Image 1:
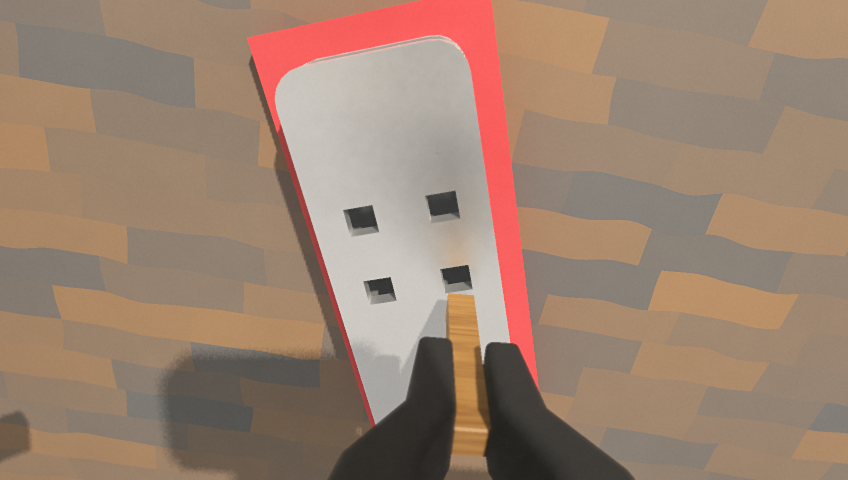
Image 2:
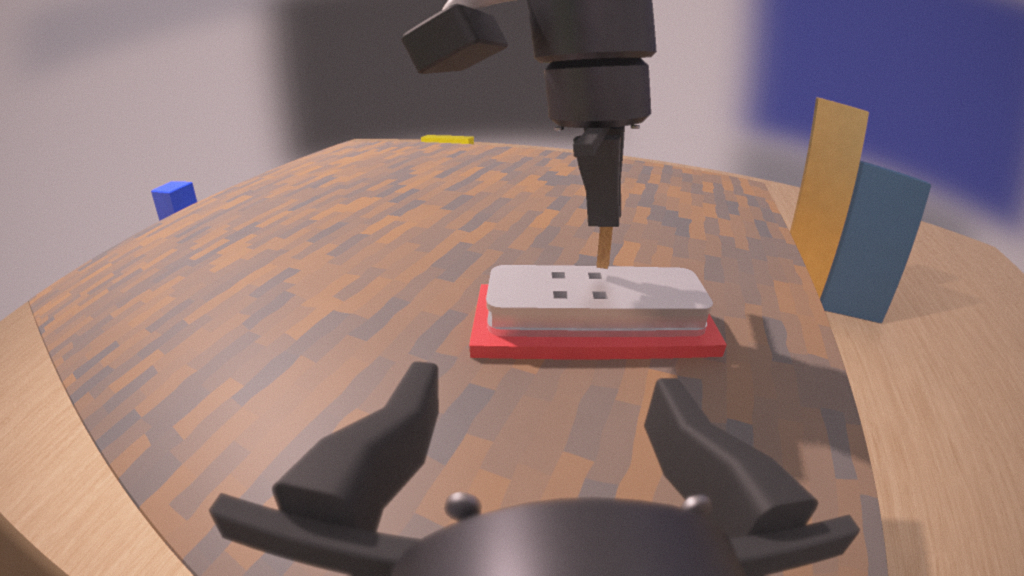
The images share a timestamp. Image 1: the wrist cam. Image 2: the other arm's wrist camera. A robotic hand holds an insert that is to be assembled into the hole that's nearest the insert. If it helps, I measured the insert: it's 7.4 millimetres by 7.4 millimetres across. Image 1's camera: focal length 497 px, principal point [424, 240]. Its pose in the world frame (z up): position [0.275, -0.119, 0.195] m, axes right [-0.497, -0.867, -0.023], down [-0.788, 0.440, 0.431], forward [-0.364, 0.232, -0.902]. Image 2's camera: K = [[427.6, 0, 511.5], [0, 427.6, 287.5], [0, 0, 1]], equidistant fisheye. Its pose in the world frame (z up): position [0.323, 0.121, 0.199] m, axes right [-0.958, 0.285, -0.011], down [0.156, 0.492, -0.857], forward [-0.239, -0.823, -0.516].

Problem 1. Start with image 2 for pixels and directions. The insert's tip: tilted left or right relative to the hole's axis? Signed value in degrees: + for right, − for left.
0
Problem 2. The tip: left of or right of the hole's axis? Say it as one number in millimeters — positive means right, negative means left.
4.3
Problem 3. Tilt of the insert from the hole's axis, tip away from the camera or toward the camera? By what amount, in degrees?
0°
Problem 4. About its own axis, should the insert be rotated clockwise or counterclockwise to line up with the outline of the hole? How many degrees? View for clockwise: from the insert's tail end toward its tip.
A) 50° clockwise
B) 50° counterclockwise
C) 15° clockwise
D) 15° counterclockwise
D
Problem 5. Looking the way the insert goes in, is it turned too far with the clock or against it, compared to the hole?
With it
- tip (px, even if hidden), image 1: [459, 304]
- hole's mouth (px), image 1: [456, 279]
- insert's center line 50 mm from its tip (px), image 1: [469, 442]
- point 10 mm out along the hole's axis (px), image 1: [457, 297]
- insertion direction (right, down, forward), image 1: [0.02, -0.43, 0.90]
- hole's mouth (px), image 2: [594, 275]
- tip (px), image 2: [602, 266]
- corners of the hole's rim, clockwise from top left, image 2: [587, 272], [600, 272], [602, 279], [589, 278]
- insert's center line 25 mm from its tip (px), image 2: [606, 229]
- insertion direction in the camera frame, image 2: [0.01, 0.86, 0.52]
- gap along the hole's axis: 6.9 mm
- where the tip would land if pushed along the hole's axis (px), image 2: [601, 275]
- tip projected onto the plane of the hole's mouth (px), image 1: [458, 291]
